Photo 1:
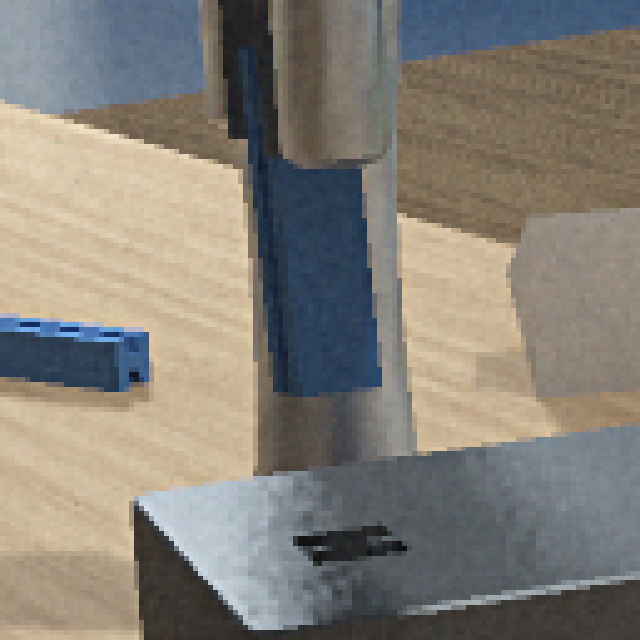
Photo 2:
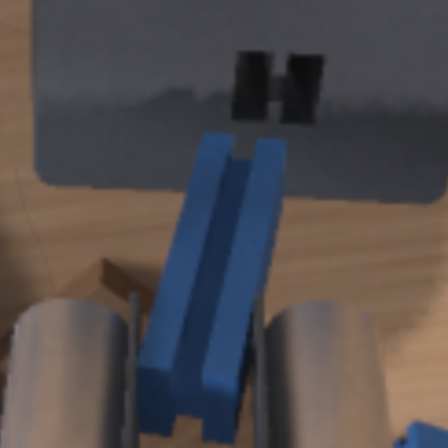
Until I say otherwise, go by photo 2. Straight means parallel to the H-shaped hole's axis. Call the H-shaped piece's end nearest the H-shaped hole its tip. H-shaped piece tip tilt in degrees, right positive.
9

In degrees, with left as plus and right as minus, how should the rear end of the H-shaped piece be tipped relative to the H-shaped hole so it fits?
-9°

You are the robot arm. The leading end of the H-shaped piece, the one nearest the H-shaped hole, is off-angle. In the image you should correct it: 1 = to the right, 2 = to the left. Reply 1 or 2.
2

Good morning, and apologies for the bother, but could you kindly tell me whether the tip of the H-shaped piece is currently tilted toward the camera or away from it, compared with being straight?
Away

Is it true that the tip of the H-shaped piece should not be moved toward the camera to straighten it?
No

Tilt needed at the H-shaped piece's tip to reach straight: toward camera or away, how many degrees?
Toward, 2°

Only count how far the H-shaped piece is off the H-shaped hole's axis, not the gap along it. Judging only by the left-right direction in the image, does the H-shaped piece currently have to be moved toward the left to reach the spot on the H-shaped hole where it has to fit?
No

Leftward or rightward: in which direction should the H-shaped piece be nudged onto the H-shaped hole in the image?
Rightward
